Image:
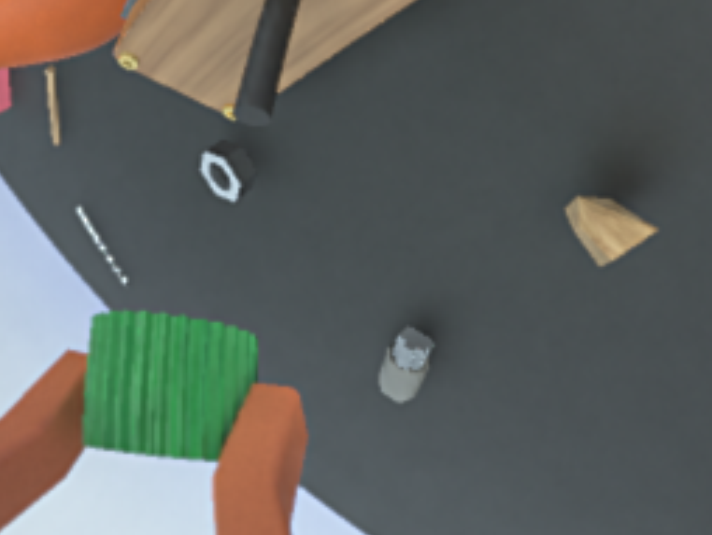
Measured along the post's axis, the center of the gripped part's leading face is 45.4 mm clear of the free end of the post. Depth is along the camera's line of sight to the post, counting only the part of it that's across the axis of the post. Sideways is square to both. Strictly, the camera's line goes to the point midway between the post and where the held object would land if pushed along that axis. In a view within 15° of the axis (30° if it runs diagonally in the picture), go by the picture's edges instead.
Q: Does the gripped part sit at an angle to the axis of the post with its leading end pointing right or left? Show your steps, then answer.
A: Leading end at (174,332)
20 mm back along its center line: (170,441)
If it were straight, that would be at (159,439)
The difference has a component of 10.6 px right
At about 5.64 px/mm, that's 10.6 / 5.64 = 1.9 mm
Its tail end leans asin(1.9 / 20) = 5° that way, so its leading end points left
Answer: left
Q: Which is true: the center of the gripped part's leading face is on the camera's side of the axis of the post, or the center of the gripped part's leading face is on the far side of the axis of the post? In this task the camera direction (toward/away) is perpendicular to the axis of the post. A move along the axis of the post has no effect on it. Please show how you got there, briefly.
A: Leading end at (174,332), post at (251,116)
Gap along the axis ≈ 45.4 mm
Pushed straight on, it lands at (221,115)
Its miss has a component of 7.4 px away from the camera
Scale that way ≈ 2.26 px/mm
Offset = 7.4 / 2.26 = 3.3 mm
Answer: far side
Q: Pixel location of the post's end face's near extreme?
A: (254,106)
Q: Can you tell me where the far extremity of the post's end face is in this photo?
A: (249,124)
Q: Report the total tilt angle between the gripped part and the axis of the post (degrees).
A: 6
